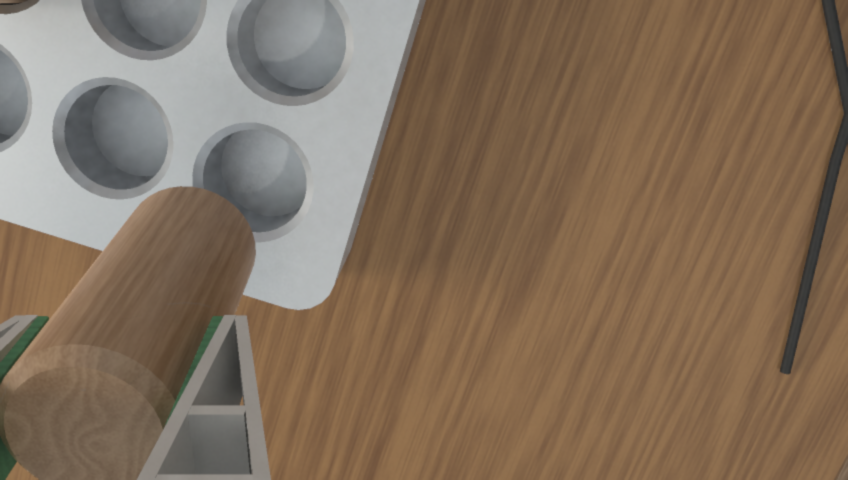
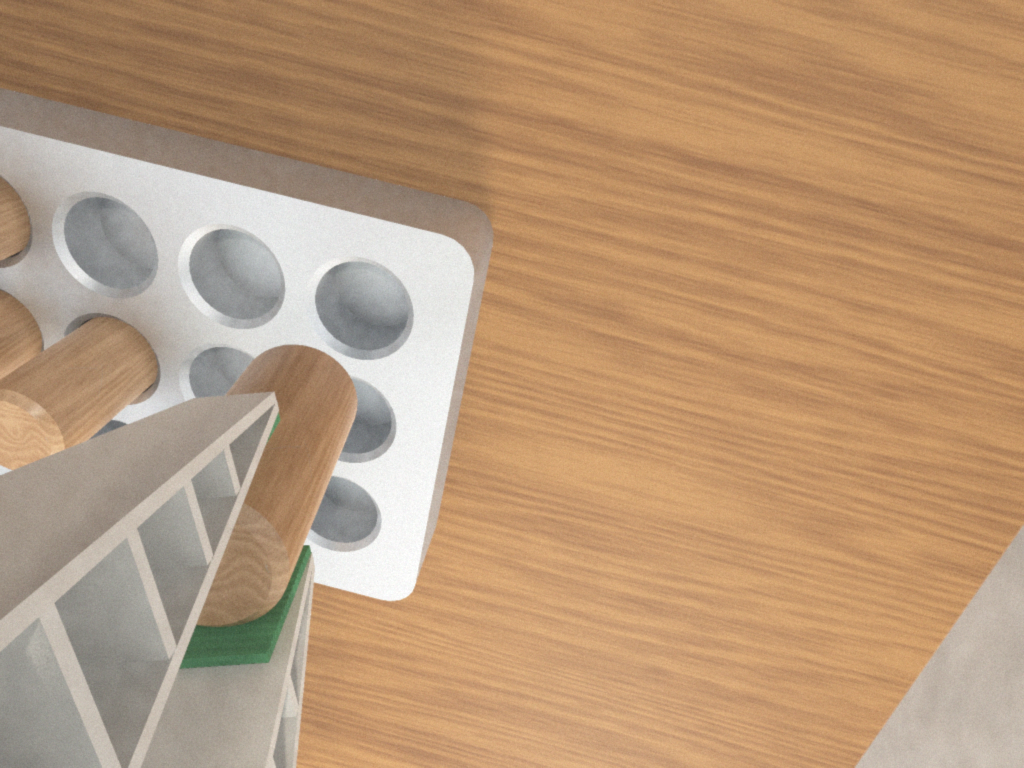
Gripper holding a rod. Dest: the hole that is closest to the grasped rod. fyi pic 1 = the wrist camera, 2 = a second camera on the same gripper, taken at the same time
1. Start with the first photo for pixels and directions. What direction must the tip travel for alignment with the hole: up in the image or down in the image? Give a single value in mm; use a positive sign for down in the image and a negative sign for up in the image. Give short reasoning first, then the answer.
Tip at (193, 242), hole at (252, 183)
Gap along the axis ≈ 45.2 mm
Pushed straight in, it lands at (251, 190)
Its miss has a component of 7.0 px down in the image
Scale that way ≈ 4.09 px/mm
Offset = 7.0 / 4.09 = 1.7 mm
Final answer: -1.7
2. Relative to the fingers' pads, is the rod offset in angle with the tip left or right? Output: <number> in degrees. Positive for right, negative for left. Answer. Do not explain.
0
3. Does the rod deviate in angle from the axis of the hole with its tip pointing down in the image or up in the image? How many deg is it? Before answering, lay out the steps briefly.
Tip at (193, 242)
50 mm back along its center line: (108, 391)
If it were straight, that would be at (81, 343)
The difference has a component of 49.4 px down in the image
At about 6.76 px/mm, that's 49.4 / 6.76 = 7.3 mm
Its back end leans asin(7.3 / 50) = 8° that way, so its tip points up in the image
Final answer: 8 deg up
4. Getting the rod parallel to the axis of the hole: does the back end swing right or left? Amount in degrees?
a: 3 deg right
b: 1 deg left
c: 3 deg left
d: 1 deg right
c
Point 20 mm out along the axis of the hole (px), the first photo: (230, 202)
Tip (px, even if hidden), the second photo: (301, 394)
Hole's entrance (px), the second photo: (359, 309)
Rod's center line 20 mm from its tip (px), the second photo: (275, 438)
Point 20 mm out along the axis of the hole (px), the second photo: (333, 342)
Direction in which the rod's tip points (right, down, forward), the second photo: [0.00, -0.41, 0.91]
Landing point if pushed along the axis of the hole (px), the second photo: (365, 311)
